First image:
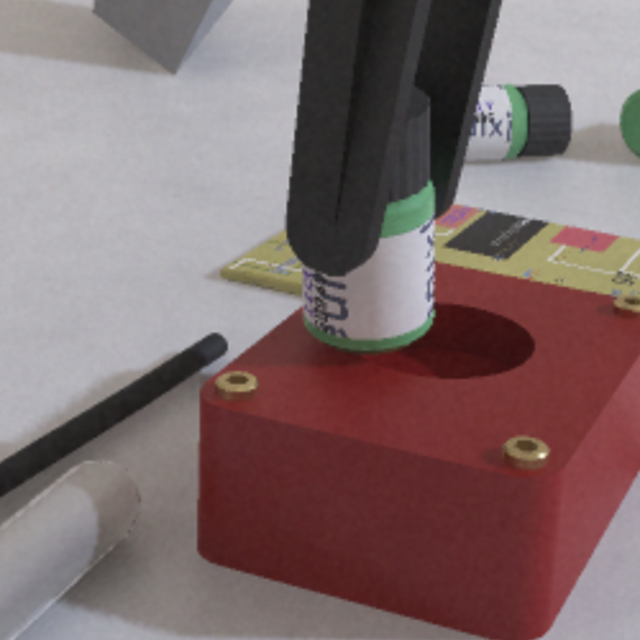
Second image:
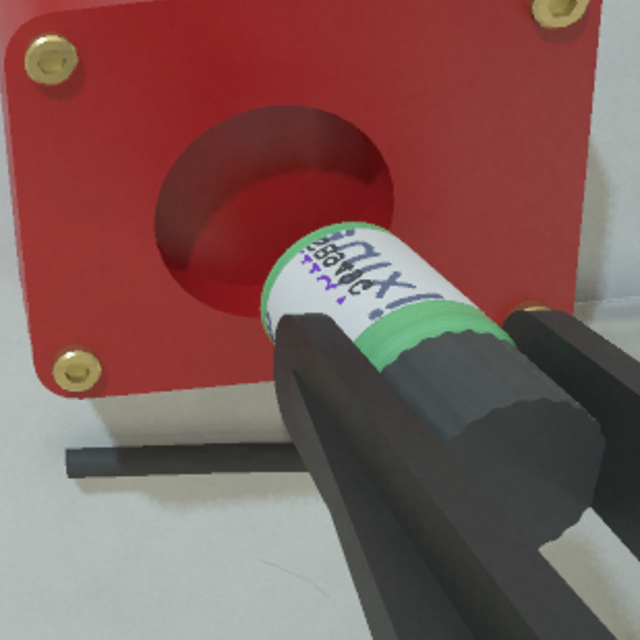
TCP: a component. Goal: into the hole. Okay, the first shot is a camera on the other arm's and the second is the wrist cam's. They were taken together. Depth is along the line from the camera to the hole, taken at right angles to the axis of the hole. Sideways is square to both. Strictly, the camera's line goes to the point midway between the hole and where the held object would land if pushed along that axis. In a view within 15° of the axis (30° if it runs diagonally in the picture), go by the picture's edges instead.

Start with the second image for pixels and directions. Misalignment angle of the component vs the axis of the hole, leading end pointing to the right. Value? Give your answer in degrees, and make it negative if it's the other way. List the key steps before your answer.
Leading end at (330, 286)
30 mm back along its center line: (468, 432)
If it were straight, that would be at (427, 436)
The difference has a component of 37.0 px to the right
At about 10.18 px/mm, that's 37.0 / 10.18 = 3.6 mm
Its back end leans asin(3.6 / 30) = 7° that way, so its leading end points to the left
Final answer: -7
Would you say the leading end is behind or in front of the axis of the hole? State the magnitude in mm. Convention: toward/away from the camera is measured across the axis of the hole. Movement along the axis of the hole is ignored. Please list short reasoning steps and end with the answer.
The second image: leading end at (330, 286), hole at (273, 215)
The first image: leading end at (368, 327), hole at (440, 338)
Let g be the gap along the axis, d the offset away from the second image's camera, and s the offset to the right in the second image
s ≈ 1.2 mm
In the second image it looks 11.0 mm out along the axis: 0.52 g + 0.86 d - 0.01 s = 11.0
In the first image it looks 0.9 mm out along the axis: 0.92 g - 0.06 d - 0.39 s = 0.9
Solving: g = 2.2 mm, d = 11.5 mm
Final answer: Behind, 11.5 mm
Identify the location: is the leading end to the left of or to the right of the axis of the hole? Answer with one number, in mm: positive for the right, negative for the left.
1.2
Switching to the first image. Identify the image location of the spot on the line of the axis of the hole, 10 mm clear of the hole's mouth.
(444, 279)
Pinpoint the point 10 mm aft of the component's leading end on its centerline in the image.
(367, 270)
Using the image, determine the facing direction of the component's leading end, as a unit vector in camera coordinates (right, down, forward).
[0.00, 0.91, 0.42]
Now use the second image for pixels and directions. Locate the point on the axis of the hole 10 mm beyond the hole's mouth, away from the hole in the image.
(297, 253)
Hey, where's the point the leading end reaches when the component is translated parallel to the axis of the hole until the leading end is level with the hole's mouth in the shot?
(324, 278)
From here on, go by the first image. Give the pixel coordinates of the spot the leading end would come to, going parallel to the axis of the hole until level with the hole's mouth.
(368, 340)
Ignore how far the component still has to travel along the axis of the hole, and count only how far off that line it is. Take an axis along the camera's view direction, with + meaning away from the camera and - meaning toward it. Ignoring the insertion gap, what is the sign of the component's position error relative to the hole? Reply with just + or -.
-
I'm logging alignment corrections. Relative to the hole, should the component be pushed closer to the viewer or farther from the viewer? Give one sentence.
It should be pushed farther from the viewer.
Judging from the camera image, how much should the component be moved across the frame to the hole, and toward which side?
11.3 mm toward the right
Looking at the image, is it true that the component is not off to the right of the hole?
Yes
